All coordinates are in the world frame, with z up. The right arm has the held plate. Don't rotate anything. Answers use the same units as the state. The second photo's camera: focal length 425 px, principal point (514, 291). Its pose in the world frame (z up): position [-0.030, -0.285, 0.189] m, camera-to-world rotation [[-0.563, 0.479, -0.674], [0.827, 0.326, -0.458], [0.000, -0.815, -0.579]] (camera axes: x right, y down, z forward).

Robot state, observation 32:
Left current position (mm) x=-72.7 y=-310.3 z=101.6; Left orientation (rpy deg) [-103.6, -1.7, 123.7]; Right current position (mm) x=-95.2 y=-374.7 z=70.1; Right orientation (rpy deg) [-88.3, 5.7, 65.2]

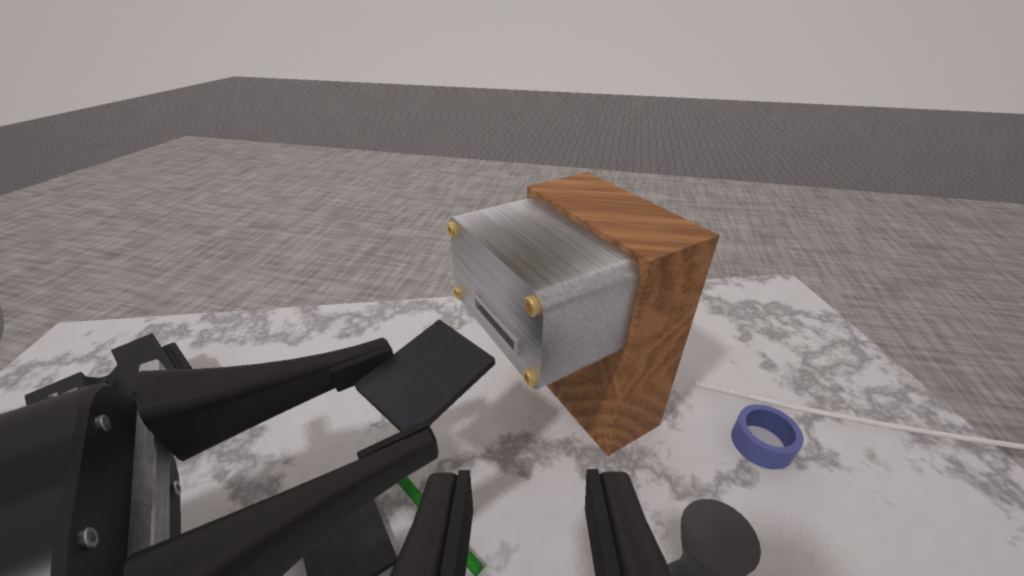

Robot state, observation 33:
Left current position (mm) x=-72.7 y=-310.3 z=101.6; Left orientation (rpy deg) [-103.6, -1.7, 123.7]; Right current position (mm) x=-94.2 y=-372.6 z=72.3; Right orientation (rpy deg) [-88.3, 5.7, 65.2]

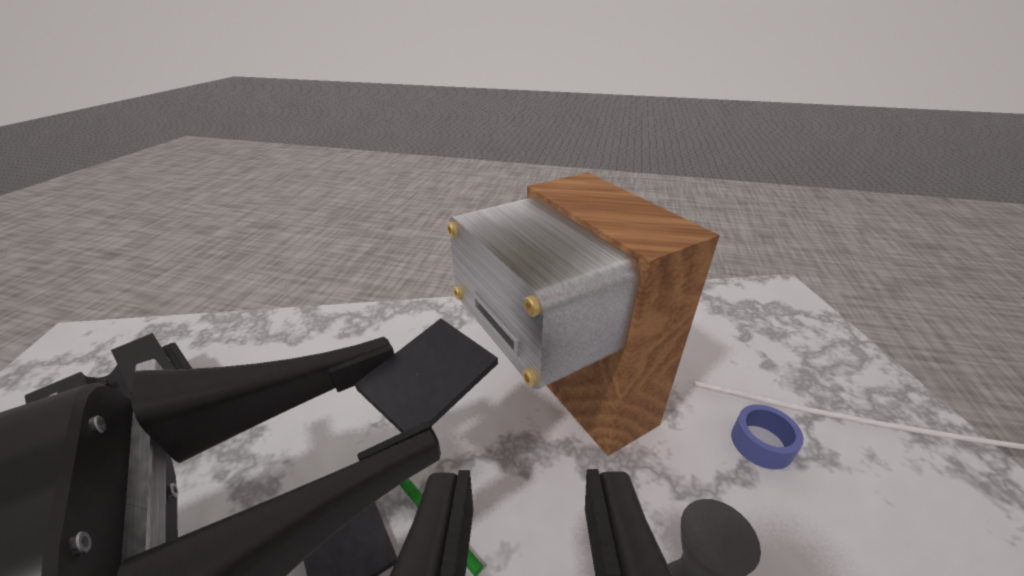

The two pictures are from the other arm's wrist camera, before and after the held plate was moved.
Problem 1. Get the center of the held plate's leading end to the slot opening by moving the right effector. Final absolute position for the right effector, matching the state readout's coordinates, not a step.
x=-105.0 y=-368.5 z=75.5
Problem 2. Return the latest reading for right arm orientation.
[-88.3, 5.7, 65.2]
